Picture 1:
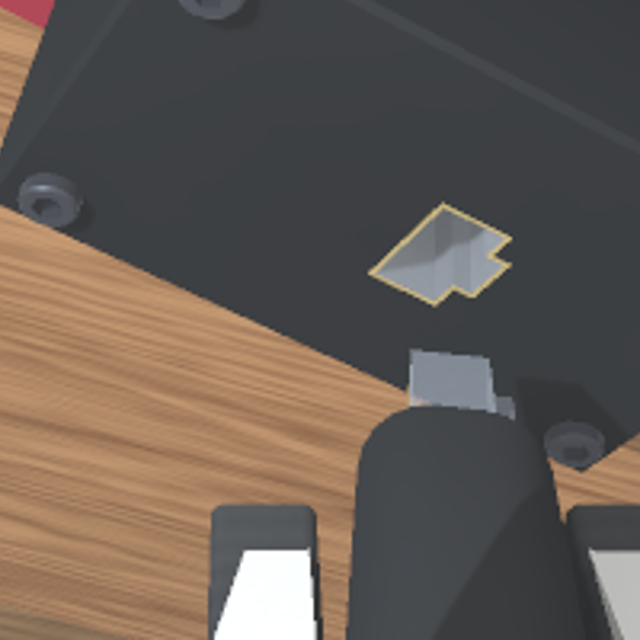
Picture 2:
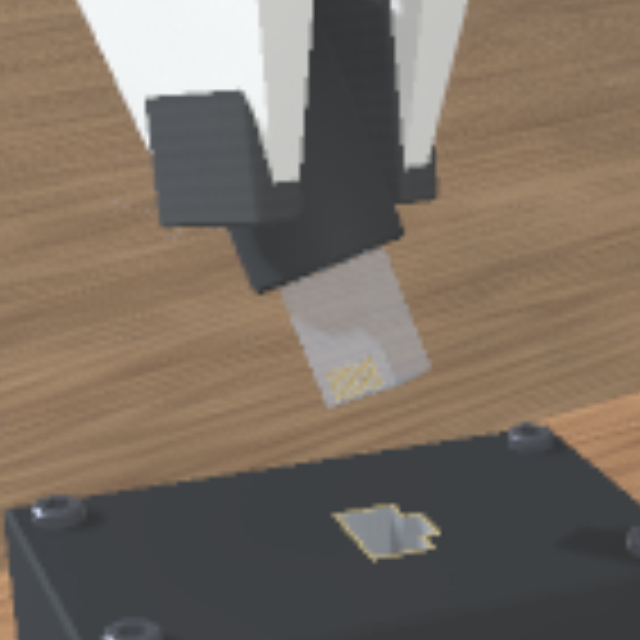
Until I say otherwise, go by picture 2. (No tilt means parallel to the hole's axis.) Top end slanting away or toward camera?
away
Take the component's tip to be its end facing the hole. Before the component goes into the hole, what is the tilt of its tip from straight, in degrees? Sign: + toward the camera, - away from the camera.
+18°
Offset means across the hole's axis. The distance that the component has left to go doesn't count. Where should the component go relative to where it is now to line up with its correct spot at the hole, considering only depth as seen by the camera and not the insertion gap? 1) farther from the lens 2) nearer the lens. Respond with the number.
2
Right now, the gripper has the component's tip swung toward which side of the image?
Right
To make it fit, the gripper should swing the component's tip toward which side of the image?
Left
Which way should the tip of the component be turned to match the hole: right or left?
Left
